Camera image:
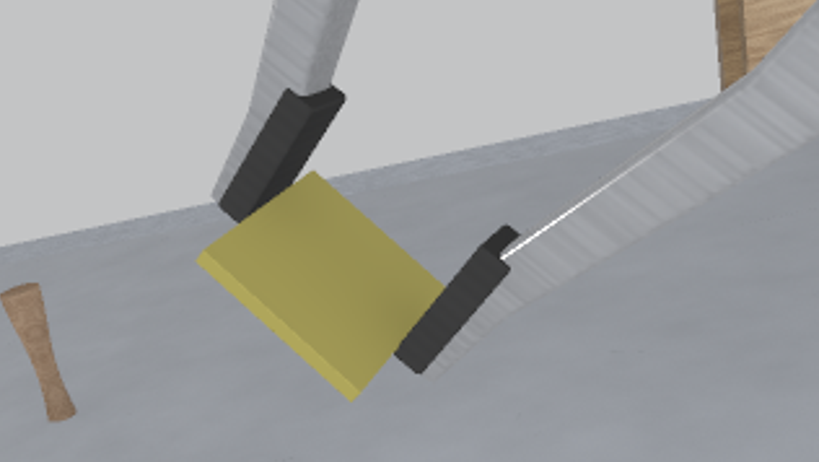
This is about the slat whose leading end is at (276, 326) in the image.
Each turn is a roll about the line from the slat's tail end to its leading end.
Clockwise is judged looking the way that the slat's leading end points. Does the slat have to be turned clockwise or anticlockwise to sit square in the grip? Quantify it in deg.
clockwise, 4.5 degrees

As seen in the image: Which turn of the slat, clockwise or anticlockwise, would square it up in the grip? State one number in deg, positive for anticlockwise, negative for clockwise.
4.5

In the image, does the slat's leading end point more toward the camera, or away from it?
toward

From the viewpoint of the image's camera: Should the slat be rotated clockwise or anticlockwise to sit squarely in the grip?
anticlockwise

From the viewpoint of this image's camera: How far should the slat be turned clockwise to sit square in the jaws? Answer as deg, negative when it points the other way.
-4.5
